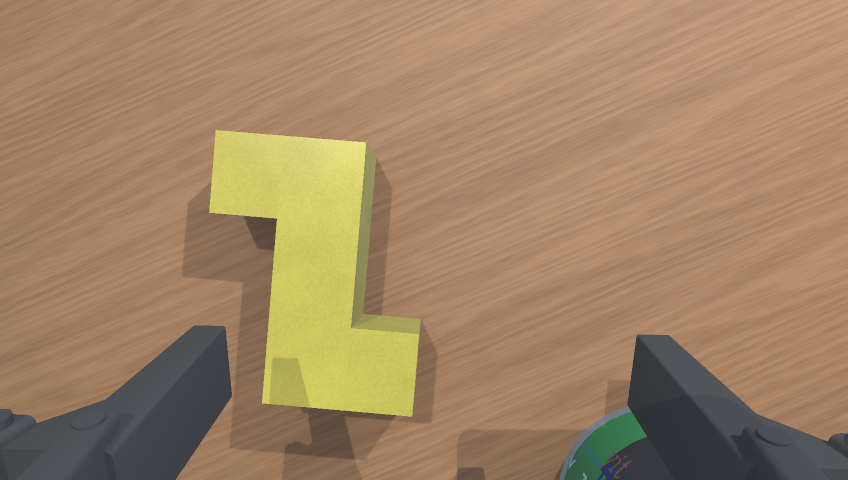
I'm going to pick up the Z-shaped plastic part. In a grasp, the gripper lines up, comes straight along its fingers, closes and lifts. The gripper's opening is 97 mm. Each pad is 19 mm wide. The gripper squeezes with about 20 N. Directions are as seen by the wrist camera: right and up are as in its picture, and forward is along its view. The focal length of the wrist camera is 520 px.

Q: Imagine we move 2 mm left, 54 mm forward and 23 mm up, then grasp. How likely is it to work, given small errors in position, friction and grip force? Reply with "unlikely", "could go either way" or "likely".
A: could go either way

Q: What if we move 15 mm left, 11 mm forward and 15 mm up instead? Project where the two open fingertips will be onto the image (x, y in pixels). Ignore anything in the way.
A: [189, 295] and [558, 302]

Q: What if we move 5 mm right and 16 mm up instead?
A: [250, 296] and [653, 304]

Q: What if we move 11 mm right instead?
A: [272, 362] and [675, 371]

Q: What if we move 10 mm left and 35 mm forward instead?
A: [237, 335] and [552, 342]
